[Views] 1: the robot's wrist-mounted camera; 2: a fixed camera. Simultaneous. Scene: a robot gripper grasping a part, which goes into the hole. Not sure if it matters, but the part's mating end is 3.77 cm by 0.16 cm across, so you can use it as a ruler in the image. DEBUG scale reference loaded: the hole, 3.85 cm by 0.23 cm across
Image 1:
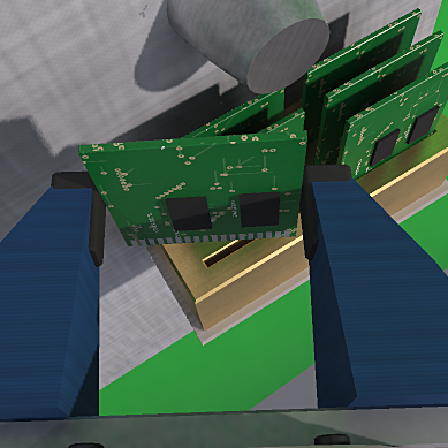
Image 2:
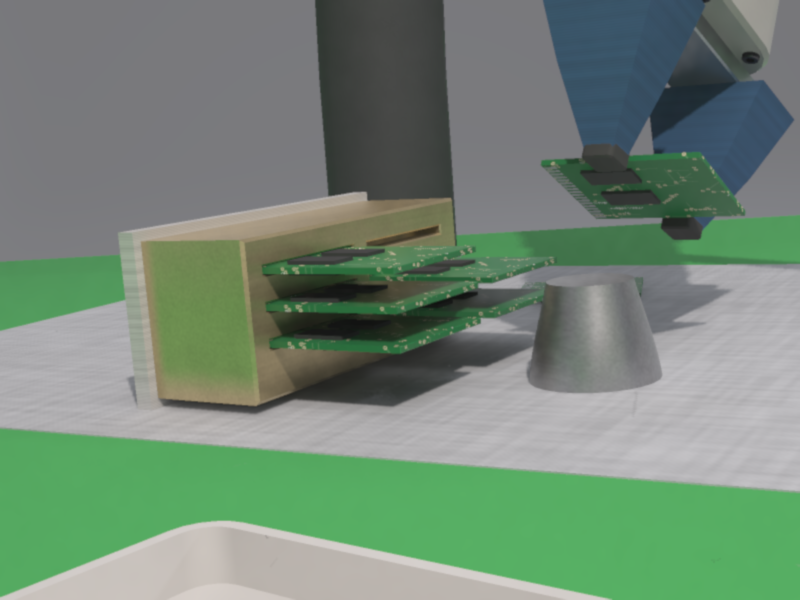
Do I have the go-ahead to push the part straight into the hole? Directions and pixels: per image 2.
Not yet. Roll the part 29° counterclockwise, as seen from its rear end. Move the part 12.0 mm down in the image and 18.5 mm closer to the camera. Then push it straight in.
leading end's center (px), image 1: x=211, y=238
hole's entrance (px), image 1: x=261, y=230
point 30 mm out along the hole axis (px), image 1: x=260, y=186
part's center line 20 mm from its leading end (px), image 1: x=204, y=201
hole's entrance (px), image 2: x=405, y=237
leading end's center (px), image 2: x=569, y=190
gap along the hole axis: 42.9 mm
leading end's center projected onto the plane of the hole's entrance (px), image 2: x=438, y=195
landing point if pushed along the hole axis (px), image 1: x=222, y=293
